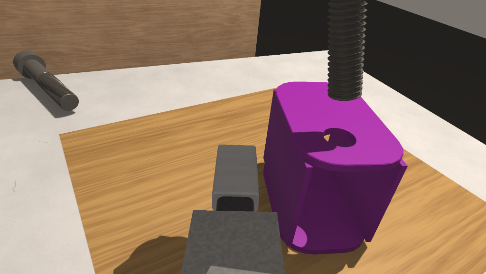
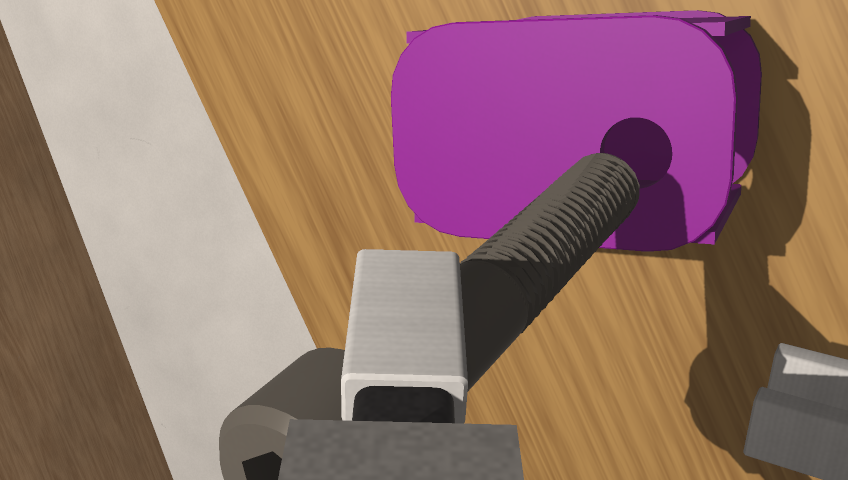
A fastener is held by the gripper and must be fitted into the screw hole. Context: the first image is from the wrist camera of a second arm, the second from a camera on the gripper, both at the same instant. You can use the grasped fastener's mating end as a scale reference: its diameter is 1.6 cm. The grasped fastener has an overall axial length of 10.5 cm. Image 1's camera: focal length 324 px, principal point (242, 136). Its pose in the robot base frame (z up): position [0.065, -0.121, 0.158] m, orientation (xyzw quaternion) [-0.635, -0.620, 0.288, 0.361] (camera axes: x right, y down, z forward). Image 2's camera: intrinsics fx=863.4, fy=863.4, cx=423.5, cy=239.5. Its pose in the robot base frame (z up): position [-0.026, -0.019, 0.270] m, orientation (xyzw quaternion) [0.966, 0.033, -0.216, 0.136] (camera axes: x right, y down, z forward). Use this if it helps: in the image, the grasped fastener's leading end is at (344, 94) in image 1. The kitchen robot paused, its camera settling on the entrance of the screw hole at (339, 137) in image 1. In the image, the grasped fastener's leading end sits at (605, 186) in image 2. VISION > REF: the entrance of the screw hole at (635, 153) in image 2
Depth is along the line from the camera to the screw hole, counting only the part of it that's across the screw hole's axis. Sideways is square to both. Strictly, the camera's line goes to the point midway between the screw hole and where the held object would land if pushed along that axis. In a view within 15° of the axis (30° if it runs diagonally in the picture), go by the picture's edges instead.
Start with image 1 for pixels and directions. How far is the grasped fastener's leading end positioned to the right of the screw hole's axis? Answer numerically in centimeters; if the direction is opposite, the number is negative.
-0.35
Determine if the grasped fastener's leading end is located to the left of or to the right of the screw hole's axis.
Left
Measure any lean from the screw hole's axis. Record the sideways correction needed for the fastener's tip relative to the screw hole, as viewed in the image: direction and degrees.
Left, 13°
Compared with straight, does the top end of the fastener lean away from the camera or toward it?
away
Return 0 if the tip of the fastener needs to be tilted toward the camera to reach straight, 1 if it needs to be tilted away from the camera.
1
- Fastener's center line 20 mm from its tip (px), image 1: (345, 52)
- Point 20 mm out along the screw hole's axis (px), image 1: (350, 102)
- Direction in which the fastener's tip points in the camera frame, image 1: [0.12, 0.87, 0.47]
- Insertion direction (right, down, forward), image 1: [-0.08, 0.81, 0.57]
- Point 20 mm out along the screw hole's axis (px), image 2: (615, 168)
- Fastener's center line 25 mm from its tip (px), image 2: (556, 233)
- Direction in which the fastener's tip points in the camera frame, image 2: [0.53, -0.41, 0.74]
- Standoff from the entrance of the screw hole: 2.34 cm
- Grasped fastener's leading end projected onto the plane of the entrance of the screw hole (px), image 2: (629, 167)
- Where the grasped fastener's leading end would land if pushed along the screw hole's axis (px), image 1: (332, 135)
